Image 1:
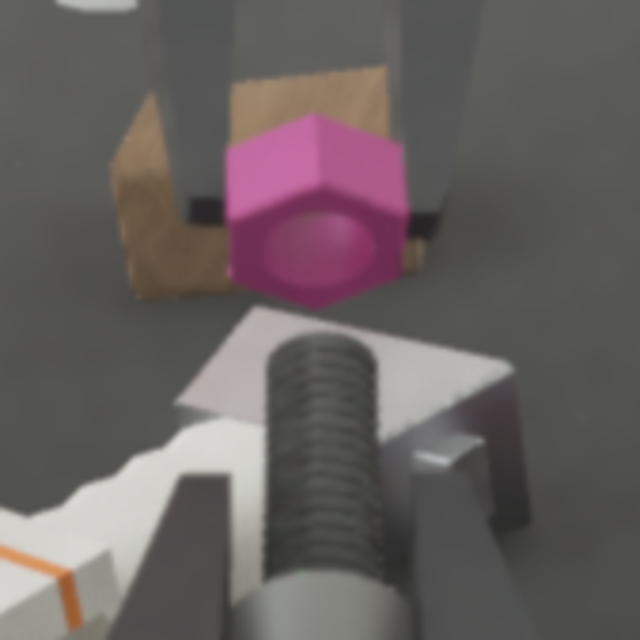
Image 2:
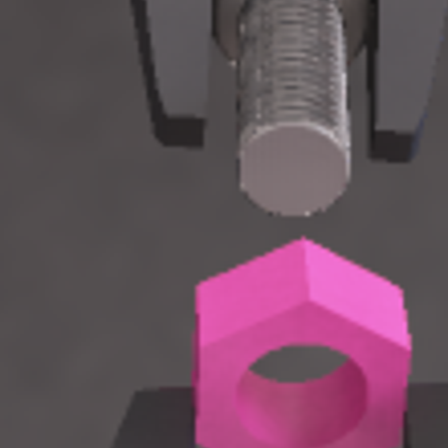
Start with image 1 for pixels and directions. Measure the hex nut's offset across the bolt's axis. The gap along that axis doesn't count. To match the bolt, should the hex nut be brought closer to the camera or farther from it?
Closer

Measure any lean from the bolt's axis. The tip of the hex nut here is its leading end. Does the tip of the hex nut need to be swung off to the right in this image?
No.

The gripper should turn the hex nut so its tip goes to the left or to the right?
So the tip goes to the left.
